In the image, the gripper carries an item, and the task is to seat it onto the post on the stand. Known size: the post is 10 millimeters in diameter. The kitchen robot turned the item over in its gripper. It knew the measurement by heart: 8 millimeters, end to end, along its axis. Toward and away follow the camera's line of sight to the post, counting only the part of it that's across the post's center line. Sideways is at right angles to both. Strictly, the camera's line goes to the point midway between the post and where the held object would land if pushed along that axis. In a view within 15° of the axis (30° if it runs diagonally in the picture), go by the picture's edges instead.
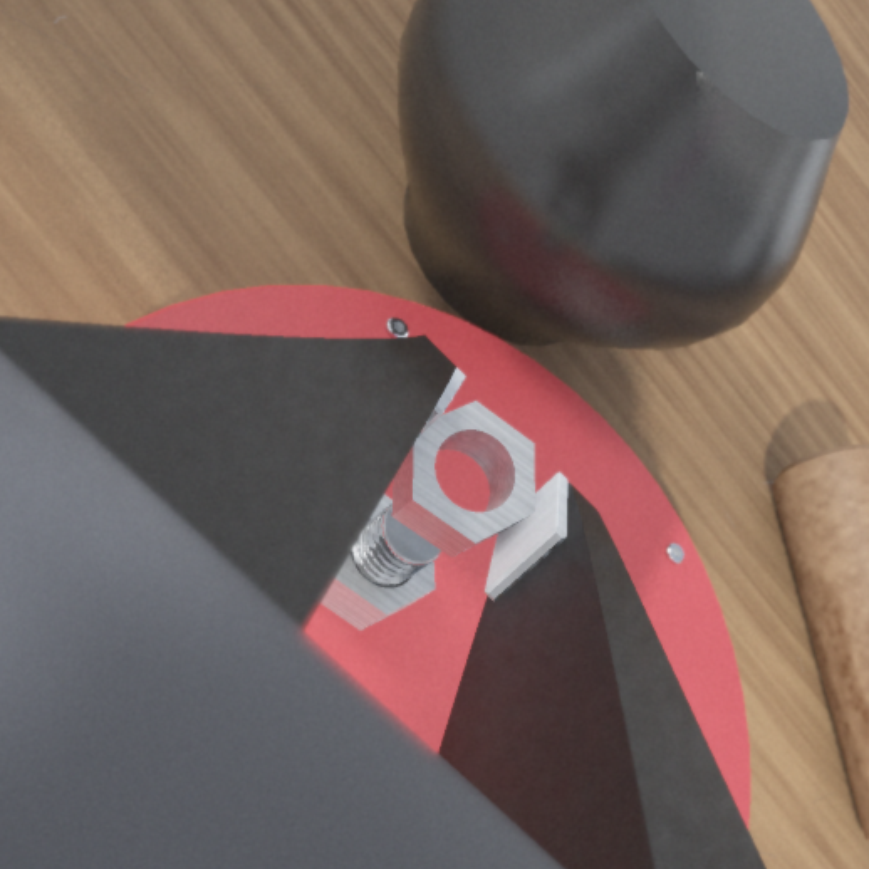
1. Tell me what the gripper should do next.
Swing the item's back end 12.9° to the far side, pivoting on its leading end. Shift the item 0.0016 m toward the bottom of the picture and 0.0012 m to the near side. Then slide it straight on.
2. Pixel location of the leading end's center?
(451, 488)
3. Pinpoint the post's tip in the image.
(415, 530)
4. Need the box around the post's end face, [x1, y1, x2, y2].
[384, 497, 445, 563]
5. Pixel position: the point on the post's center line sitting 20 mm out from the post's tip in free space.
(493, 473)
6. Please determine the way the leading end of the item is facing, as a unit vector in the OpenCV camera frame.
[-0.45, 0.29, 0.85]
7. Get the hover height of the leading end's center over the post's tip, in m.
0.0102 m
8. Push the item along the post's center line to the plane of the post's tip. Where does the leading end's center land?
(414, 516)
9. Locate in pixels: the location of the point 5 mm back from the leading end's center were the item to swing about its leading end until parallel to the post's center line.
(471, 474)
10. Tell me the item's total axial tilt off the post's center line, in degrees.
12.9°
